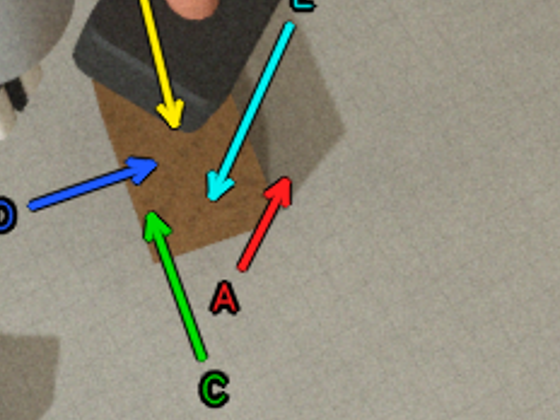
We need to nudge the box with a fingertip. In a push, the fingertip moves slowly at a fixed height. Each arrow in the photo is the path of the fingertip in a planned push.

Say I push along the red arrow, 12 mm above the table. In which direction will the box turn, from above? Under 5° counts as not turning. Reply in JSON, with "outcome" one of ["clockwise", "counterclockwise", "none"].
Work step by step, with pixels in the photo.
The push goes from [242, 267] to [285, 181].
In the photo, it goes mostly up.
The center of mass is at [182, 153].
The push's line passes right of the center of mass.
Pushing up, right of the center of mass, turns it counterclockwise.
Answer: {"outcome": "counterclockwise"}
